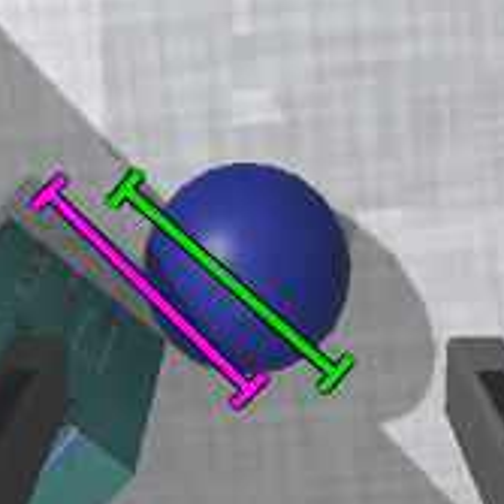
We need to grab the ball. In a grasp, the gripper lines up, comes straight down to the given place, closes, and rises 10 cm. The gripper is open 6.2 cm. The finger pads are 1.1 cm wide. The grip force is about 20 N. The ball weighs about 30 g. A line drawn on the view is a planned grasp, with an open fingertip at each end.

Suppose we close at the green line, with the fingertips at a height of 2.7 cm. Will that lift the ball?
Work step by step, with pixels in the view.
Open fingertips: (125, 188) and (335, 374)
Way in: clear.
The fingers overlap it by 1.9 cm from their tips.
Width at the pads: 4.3 cm
Once gripped, the pads press on it about 10° from head-on.
Weight: about 30 g
Center of mass: (247, 266), 0.4 cm horizontally from the middle of where it's gripped
The pads can hold that.
Answer: Yes
